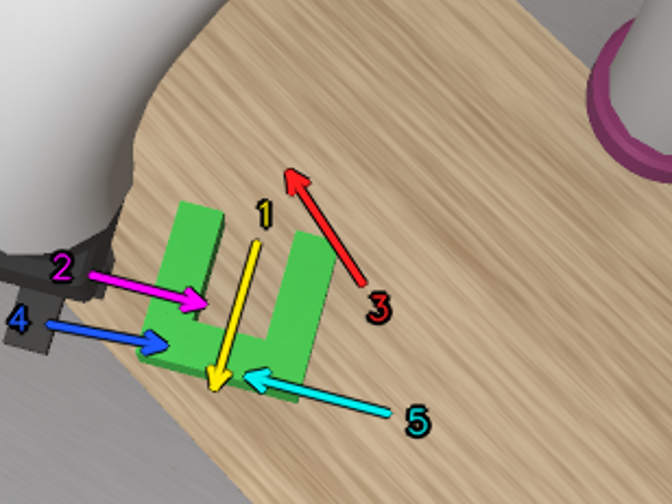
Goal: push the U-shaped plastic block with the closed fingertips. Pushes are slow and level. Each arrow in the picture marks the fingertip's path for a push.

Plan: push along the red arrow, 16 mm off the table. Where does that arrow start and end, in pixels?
From (362, 283) to (289, 173)

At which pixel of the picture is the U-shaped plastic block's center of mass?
(236, 312)

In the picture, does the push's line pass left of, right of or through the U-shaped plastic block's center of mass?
Right of it

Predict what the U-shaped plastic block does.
It slides, and turns counterclockwise by about 30° (seen from above).
